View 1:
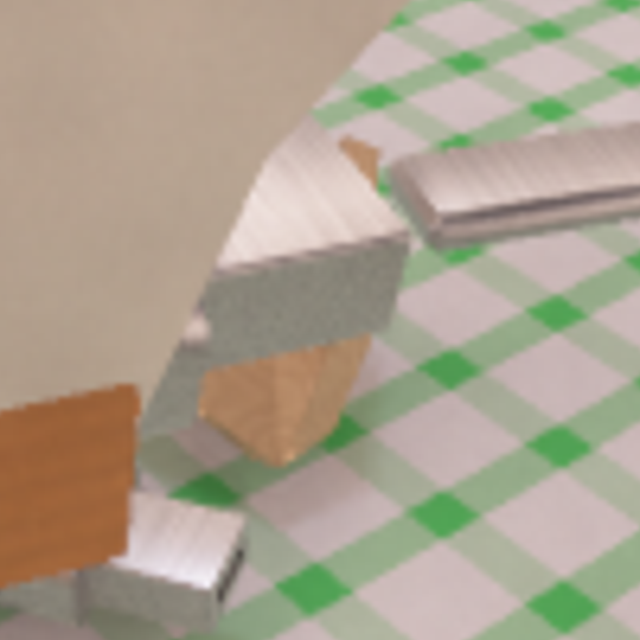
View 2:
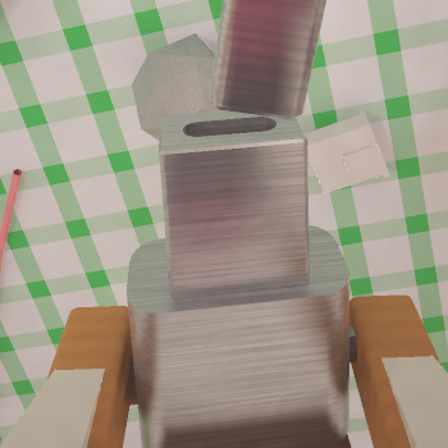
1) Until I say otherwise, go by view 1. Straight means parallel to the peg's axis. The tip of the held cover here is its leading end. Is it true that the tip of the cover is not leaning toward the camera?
Yes
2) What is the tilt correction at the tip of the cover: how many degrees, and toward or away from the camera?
12° toward the camera
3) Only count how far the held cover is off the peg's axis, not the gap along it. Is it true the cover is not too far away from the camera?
No
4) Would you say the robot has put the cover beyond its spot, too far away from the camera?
Yes
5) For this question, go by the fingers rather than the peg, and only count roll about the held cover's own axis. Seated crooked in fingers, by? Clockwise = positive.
+5°
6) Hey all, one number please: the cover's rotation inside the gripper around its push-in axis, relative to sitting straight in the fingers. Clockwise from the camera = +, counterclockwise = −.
5°
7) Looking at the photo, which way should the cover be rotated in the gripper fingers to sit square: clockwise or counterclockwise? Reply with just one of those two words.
counterclockwise
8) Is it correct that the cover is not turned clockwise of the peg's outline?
No
